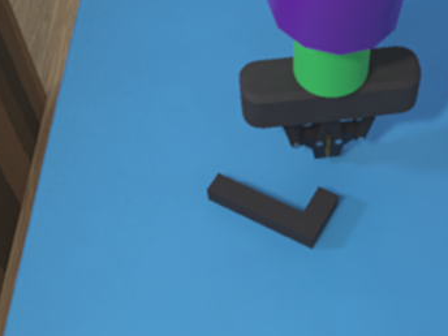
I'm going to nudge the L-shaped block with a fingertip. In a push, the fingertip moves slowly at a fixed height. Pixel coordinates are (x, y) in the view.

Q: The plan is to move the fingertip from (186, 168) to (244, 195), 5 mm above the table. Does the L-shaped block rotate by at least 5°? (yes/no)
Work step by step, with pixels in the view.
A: In the view, it goes mostly right.
The center of mass is at (277, 210).
The push's line passes through the center of mass.
Pushing right, through the center of mass, slides it with almost no turn.
Answer: no
